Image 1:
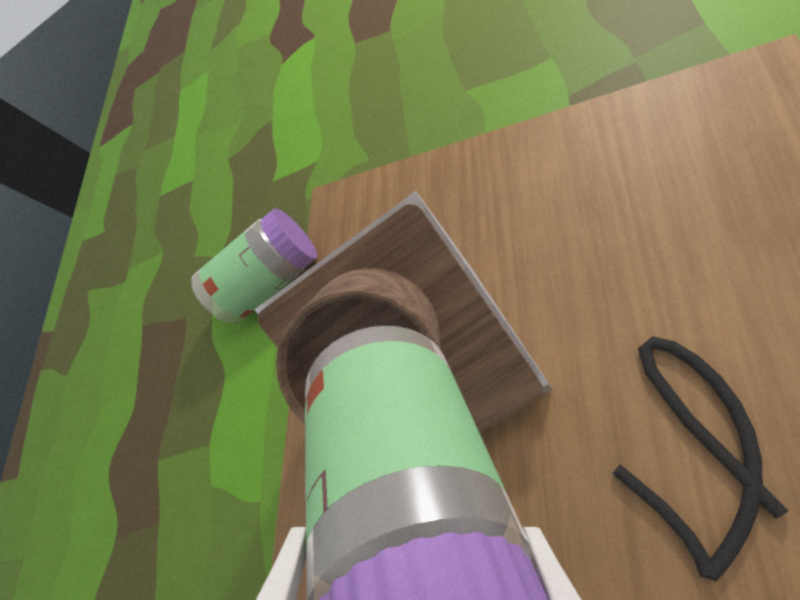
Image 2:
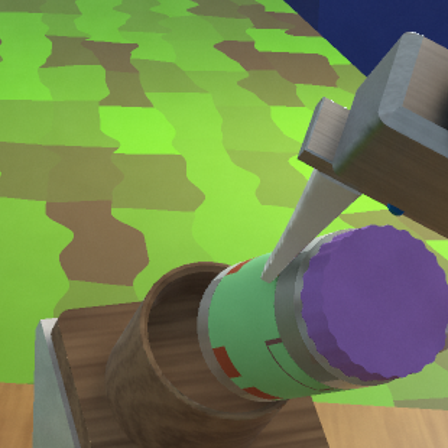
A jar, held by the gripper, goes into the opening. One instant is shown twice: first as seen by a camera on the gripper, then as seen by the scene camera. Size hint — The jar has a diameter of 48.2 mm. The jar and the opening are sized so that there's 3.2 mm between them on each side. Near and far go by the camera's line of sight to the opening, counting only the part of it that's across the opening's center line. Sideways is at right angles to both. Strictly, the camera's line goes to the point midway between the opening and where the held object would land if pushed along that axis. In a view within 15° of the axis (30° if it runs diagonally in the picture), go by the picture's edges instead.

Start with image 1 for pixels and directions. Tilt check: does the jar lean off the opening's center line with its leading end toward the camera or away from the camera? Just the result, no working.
Toward
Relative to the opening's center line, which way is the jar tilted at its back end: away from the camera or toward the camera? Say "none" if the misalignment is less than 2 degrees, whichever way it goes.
Away
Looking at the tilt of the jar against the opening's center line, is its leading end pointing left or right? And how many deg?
18 degrees left
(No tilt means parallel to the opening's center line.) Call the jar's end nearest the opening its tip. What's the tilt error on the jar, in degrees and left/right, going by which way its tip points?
18° left
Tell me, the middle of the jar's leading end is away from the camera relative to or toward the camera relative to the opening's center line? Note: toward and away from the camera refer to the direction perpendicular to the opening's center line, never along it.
Toward
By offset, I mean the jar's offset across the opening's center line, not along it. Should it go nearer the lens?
No
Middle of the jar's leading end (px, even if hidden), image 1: (377,382)
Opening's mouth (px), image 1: (358,372)
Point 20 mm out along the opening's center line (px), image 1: (348,397)
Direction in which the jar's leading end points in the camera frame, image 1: [-0.19, -0.50, 0.85]
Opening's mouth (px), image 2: (223,337)
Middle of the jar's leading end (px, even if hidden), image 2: (257,331)
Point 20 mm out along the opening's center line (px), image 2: (243,310)
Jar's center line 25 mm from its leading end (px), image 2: (293,322)
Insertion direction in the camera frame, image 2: [-0.27, 0.57, 0.78]
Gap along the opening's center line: 0.0108 m
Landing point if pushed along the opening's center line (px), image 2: (246,345)
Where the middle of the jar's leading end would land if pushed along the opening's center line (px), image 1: (381,369)
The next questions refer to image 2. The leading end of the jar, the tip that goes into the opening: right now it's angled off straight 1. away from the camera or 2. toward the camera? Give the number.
1
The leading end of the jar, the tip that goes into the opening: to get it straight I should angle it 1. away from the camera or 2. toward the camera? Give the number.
2
